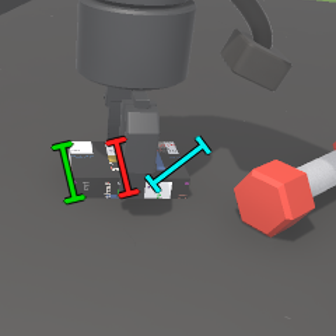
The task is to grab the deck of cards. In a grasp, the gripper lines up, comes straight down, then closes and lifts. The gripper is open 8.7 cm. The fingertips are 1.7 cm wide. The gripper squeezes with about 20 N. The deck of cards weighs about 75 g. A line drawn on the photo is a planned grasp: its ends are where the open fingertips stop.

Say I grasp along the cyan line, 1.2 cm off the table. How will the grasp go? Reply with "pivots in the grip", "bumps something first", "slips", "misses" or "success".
bumps something first
